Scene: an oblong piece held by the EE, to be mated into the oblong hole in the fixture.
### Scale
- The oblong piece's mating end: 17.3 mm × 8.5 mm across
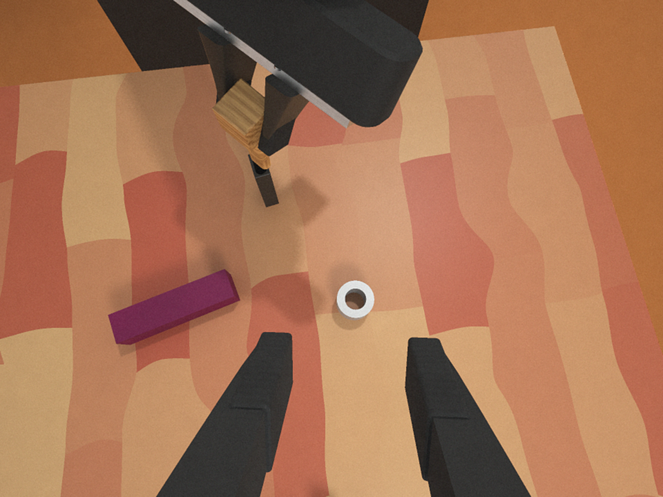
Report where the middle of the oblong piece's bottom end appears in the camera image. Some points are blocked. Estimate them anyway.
(261, 160)
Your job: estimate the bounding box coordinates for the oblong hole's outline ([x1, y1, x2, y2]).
[252, 154, 265, 173]
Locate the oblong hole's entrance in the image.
(259, 164)
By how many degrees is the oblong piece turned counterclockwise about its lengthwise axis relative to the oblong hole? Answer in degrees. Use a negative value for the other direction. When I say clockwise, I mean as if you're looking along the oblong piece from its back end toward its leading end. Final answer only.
32
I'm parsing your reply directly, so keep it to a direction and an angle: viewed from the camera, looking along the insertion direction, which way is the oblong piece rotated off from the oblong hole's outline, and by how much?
counterclockwise 32°
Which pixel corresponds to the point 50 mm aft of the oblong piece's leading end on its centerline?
(252, 133)
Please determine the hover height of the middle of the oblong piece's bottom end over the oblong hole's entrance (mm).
13 mm
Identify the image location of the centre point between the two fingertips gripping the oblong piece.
(251, 129)
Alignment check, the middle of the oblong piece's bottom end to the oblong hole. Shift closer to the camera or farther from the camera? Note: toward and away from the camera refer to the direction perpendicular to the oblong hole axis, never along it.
Farther
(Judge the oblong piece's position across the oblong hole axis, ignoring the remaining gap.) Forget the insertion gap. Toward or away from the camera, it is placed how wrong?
Too much toward the camera
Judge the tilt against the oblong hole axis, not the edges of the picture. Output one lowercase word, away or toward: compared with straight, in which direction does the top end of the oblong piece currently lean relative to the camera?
toward
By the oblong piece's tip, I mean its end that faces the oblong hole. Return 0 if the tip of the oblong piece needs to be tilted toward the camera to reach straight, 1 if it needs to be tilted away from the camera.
0
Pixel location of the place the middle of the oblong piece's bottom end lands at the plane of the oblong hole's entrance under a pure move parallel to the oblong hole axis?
(263, 168)
